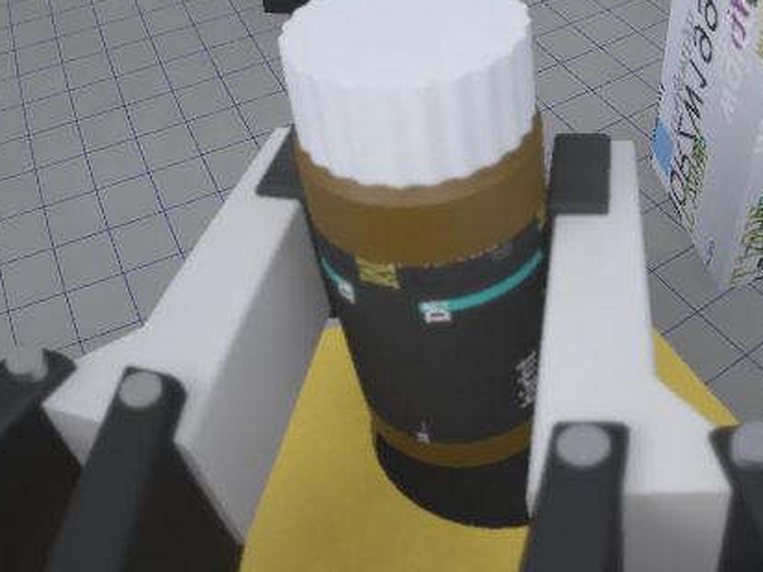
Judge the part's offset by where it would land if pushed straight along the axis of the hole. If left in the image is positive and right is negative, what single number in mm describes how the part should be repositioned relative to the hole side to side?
-4.6 mm

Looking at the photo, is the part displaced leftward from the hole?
Yes

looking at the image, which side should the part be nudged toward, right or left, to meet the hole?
right

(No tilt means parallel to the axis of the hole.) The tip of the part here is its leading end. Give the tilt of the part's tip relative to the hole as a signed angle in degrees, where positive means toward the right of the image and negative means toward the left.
+2°

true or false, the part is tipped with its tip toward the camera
true

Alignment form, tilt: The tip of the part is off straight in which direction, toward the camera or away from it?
The tip is off straight by 3° toward the camera.

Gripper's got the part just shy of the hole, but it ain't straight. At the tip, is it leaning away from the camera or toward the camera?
Toward

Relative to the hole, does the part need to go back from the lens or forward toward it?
Forward toward the lens, 4.5 mm.
